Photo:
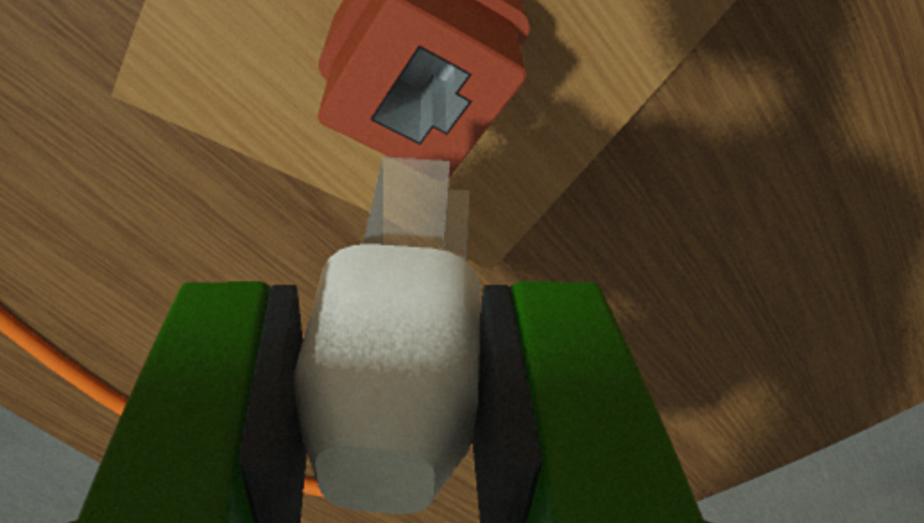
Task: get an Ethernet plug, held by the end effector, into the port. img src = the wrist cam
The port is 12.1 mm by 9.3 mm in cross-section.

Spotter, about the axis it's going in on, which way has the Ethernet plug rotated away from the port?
Counterclockwise

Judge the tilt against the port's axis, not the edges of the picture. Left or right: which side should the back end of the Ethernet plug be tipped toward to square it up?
Right

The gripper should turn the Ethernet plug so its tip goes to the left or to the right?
So the tip goes to the left.

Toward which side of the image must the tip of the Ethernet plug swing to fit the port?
Left

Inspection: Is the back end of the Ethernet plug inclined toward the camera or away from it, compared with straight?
The back end is inclined 2.1° toward the camera.

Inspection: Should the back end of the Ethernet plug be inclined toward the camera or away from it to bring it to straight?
The back end should be inclined 2.1° away from the camera.
